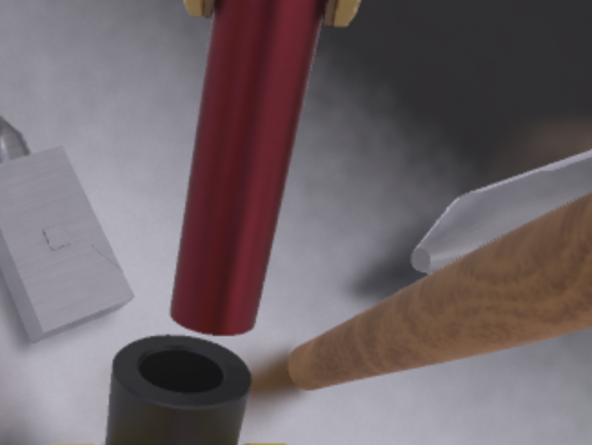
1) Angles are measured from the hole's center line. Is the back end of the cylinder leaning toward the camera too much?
No
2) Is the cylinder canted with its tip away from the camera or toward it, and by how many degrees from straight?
Tip toward the camera, 3.5°
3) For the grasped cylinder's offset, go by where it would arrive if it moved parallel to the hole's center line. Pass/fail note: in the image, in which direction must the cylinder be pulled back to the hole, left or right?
Left
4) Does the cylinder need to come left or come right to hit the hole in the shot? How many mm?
Left, 3 mm
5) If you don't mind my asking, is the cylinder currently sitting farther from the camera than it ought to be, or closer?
closer
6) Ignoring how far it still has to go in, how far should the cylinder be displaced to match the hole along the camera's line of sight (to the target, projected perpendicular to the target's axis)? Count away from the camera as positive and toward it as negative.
+2 mm
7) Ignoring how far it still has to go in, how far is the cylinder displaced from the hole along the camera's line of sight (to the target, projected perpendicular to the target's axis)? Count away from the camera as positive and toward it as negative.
-2 mm
